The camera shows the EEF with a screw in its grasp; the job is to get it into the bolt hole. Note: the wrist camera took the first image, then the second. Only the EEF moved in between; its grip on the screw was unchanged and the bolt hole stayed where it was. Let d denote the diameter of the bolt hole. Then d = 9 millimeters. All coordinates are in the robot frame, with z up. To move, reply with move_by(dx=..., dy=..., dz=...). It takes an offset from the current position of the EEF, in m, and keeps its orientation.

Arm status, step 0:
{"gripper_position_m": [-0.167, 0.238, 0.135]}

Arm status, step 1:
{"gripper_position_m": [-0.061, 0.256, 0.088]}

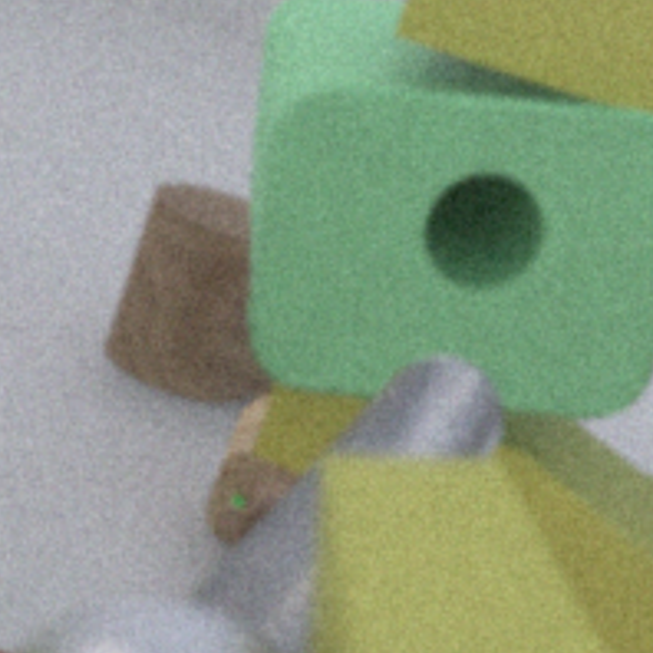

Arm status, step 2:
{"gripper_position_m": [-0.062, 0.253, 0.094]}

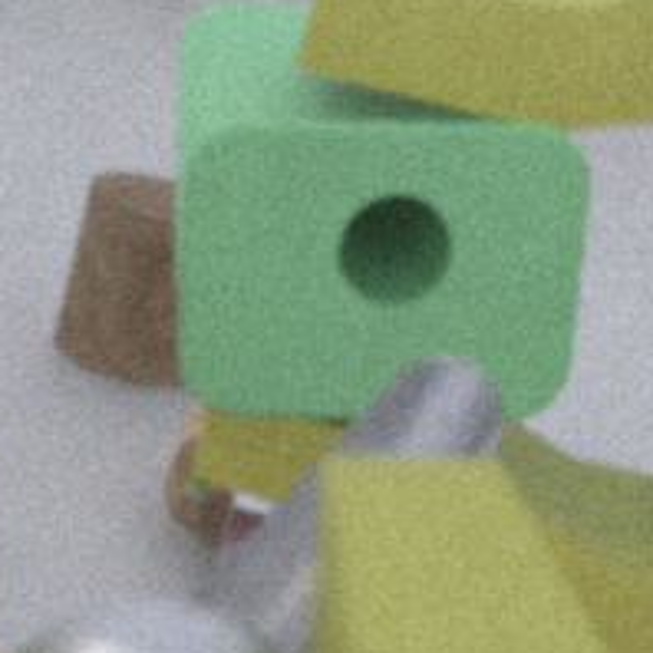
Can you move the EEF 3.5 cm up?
move_by(dx=0.000, dy=0.000, dz=0.035)

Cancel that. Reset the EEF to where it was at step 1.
move_by(dx=0.001, dy=0.003, dz=-0.006)
